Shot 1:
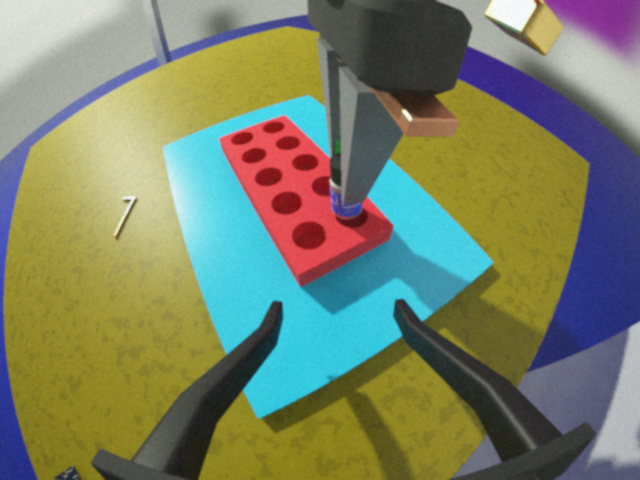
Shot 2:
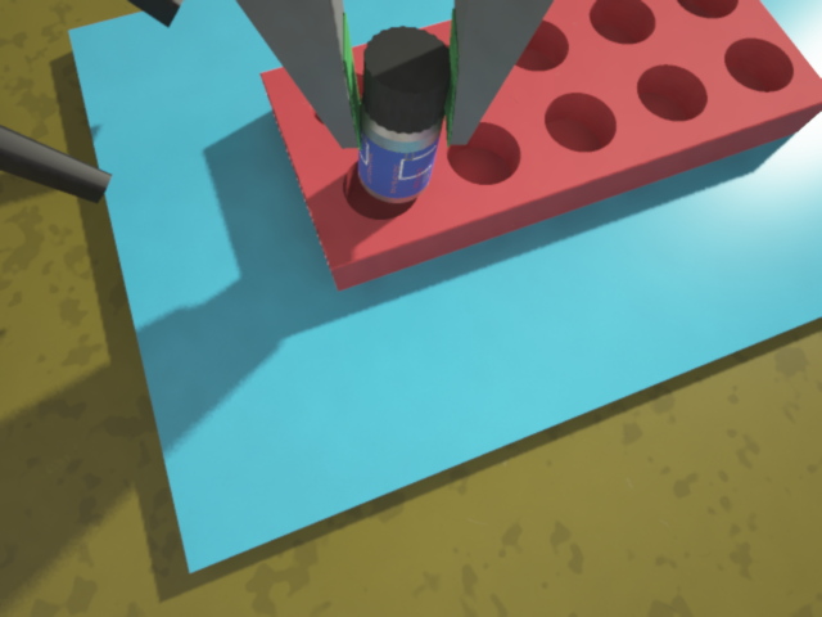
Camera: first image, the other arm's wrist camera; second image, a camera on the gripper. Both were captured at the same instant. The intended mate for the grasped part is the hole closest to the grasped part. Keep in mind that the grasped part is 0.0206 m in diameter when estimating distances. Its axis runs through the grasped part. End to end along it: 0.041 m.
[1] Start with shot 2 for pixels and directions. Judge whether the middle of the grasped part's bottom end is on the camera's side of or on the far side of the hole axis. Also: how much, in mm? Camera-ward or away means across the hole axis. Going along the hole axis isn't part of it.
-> Far side, 2.1 mm
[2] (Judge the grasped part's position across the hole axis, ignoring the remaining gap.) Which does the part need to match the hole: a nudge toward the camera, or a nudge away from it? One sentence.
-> It needs a nudge toward the camera.
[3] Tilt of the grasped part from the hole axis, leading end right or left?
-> Left
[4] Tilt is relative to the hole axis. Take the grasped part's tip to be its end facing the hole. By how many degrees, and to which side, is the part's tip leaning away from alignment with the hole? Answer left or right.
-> 5 degrees, left
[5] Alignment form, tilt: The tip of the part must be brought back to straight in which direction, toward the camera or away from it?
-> The tip must be brought back 3° away from the camera.
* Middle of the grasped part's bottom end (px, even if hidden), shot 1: (347, 210)
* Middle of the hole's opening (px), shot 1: (351, 214)
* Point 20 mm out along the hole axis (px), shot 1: (354, 194)
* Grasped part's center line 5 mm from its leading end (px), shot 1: (347, 205)
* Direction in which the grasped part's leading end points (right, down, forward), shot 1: [0.08, 0.63, 0.77]
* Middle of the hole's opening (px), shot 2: (381, 185)
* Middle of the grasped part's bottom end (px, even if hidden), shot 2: (393, 176)
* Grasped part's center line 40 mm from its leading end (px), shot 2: (408, 61)
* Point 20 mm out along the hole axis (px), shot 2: (378, 141)
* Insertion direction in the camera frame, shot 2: [-0.02, 0.31, 0.95]
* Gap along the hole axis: 1.1 mm
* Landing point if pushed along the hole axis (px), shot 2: (393, 179)
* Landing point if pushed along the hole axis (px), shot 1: (346, 211)
